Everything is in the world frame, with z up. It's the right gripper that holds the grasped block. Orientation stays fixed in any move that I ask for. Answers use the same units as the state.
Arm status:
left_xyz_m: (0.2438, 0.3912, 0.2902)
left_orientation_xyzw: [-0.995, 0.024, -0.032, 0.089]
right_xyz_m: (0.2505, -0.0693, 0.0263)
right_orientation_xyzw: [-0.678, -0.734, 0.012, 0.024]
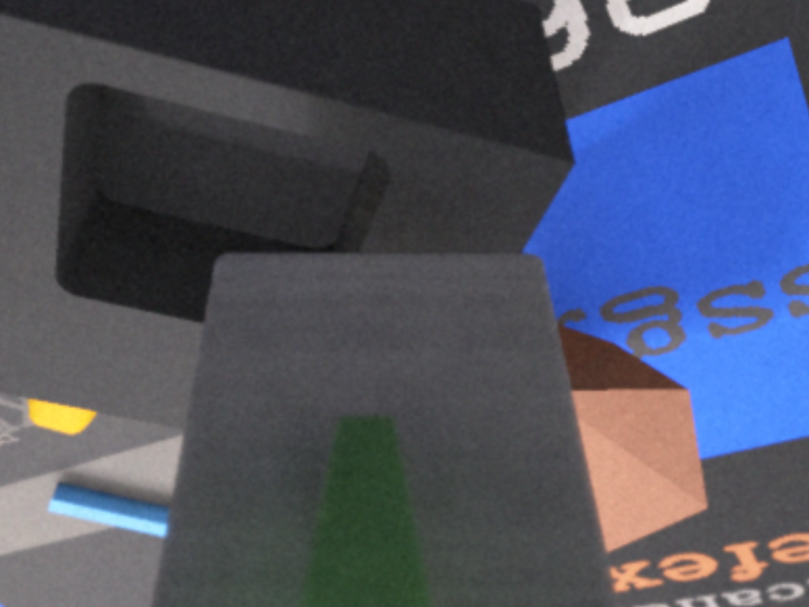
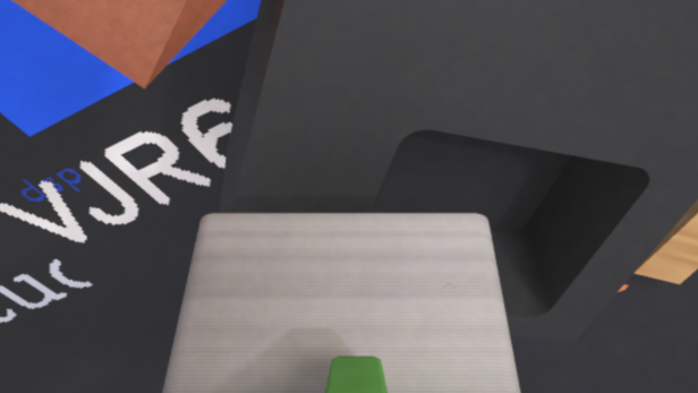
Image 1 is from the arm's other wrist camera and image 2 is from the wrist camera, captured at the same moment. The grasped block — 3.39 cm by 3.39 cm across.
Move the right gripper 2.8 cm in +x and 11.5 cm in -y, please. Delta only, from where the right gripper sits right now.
(0.0280, -0.1150, 0.0000)
